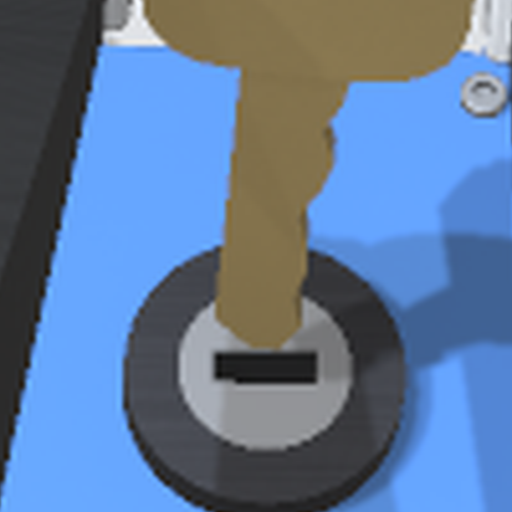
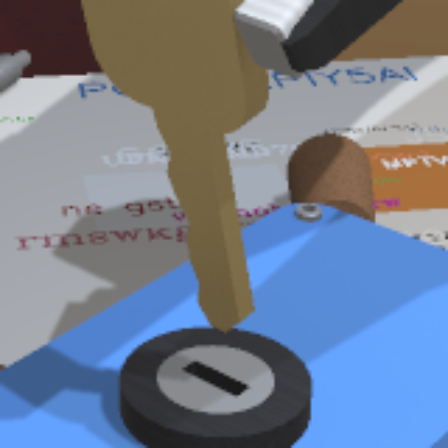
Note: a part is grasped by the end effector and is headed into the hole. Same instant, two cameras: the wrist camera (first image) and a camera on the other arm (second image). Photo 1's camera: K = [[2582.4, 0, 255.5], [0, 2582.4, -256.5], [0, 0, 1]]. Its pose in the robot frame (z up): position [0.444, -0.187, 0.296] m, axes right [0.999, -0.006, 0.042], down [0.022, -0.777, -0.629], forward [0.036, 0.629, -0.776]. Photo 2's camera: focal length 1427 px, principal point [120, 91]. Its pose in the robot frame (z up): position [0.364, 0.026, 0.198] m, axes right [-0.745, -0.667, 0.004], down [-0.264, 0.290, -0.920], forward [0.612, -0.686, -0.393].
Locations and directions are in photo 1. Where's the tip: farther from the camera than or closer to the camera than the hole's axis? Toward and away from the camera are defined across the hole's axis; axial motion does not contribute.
closer
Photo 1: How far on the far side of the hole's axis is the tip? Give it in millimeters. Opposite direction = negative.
-1.0
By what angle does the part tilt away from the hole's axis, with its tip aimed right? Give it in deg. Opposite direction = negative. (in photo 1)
-1
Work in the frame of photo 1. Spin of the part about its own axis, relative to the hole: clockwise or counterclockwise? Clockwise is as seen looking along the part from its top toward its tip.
clockwise
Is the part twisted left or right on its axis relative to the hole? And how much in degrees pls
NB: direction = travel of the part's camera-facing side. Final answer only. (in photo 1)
5 degrees left
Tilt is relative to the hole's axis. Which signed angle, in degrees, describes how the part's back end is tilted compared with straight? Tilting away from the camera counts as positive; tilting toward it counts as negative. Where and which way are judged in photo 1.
+13°
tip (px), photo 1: [265, 335]
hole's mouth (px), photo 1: [265, 367]
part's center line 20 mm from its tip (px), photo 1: [286, 164]
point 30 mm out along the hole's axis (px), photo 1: [283, 188]
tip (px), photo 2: [224, 322]
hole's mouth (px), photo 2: [215, 378]
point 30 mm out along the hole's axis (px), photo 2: [223, 160]
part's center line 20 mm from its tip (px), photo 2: [200, 191]
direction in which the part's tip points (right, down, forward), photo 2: [0.18, 0.84, 0.52]
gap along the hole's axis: 7.8 mm
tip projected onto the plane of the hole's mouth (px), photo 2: [222, 376]
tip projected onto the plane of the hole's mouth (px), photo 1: [260, 377]
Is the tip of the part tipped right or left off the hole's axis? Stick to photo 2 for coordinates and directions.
right
